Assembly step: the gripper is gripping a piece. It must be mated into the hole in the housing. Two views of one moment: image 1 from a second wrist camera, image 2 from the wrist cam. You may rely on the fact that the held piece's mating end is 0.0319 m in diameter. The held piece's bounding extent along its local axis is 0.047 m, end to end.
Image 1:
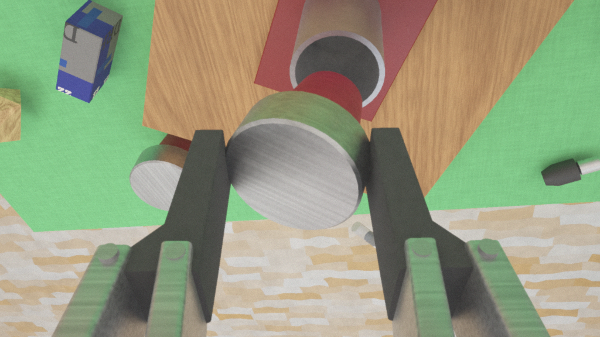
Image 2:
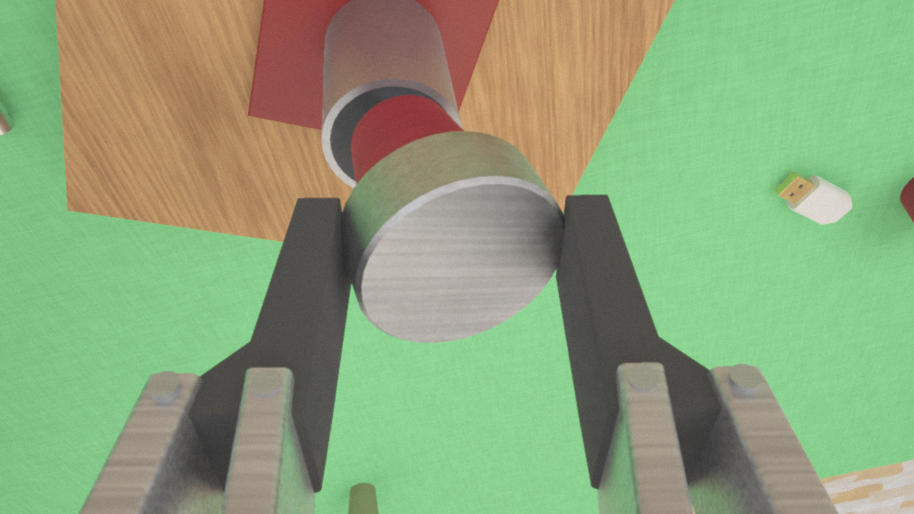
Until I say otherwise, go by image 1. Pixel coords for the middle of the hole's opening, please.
(336, 74)
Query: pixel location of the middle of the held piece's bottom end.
(329, 101)
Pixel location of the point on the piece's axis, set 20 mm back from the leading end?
(314, 131)
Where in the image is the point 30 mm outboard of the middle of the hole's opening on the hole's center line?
(333, 121)
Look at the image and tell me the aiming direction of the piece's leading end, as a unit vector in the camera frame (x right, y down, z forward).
[0.31, -0.63, 0.71]
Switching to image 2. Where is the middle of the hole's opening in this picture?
(393, 141)
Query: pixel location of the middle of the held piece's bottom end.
(402, 141)
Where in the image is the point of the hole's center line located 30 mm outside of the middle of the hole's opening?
(400, 216)
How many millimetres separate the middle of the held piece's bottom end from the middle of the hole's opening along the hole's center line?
8.9 mm
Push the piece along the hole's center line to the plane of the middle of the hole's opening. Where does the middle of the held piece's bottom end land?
(399, 121)
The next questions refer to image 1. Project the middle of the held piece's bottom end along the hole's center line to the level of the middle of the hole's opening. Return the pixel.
(330, 88)
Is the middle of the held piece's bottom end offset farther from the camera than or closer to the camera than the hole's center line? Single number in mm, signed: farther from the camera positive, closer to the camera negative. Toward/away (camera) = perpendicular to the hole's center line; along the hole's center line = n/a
6.1
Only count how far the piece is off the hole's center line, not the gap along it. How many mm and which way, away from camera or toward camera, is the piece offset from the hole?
6.1 mm away from the camera.
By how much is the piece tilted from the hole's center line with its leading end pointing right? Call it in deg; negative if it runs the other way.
12
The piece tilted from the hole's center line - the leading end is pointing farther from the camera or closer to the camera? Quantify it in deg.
1° farther
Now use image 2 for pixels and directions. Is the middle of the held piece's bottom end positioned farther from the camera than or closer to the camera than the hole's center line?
Closer
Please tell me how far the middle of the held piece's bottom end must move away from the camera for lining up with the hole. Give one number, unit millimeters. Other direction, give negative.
6.0
